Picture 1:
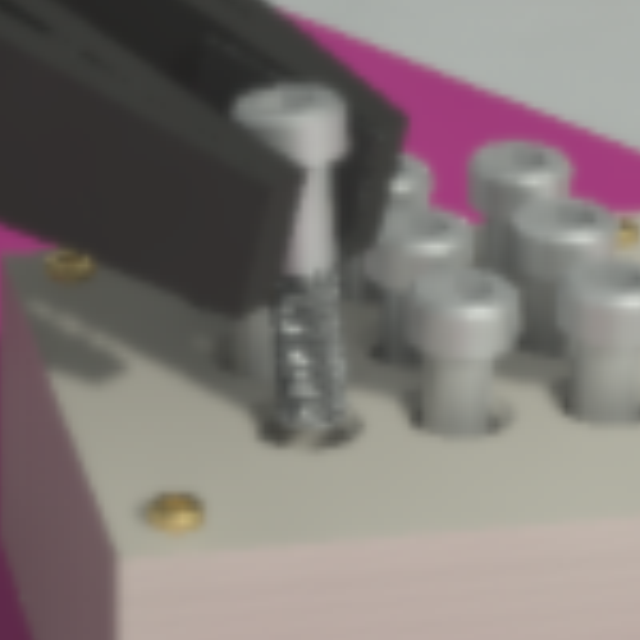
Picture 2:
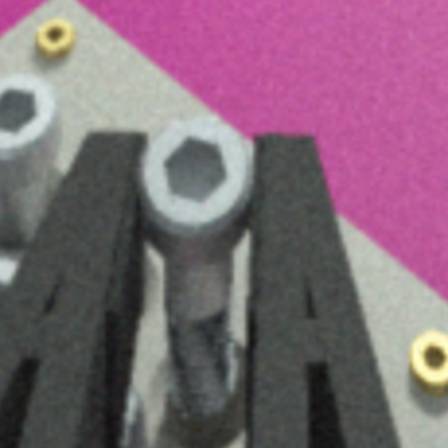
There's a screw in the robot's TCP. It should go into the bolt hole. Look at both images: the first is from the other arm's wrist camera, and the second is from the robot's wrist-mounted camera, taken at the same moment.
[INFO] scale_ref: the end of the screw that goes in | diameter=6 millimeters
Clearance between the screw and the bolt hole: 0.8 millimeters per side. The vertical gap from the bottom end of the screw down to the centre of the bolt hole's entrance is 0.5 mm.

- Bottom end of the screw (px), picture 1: (314, 417)
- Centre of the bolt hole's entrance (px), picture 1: (302, 422)
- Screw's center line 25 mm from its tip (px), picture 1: (288, 129)
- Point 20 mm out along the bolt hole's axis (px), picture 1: (312, 200)
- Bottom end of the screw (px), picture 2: (201, 379)
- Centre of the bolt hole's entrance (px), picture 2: (206, 394)
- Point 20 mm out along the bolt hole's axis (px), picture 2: (203, 208)
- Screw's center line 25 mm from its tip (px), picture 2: (195, 189)
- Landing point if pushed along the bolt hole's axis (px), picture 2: (201, 384)
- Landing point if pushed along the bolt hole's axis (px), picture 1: (313, 422)

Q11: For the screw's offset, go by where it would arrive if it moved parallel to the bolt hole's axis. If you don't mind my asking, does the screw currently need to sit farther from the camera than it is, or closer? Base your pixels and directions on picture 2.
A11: closer

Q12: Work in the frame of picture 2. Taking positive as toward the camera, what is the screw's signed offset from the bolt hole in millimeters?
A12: -0.8 mm

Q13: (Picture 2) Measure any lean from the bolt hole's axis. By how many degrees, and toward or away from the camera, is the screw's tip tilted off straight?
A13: 8 degrees, away from the camera.

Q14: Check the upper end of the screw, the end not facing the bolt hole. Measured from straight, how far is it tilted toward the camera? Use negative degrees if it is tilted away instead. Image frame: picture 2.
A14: 8°

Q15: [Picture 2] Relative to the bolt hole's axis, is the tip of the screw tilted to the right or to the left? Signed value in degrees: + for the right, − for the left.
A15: 0

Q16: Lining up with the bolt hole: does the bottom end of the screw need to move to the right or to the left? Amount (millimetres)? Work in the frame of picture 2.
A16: Right, 0.4 mm
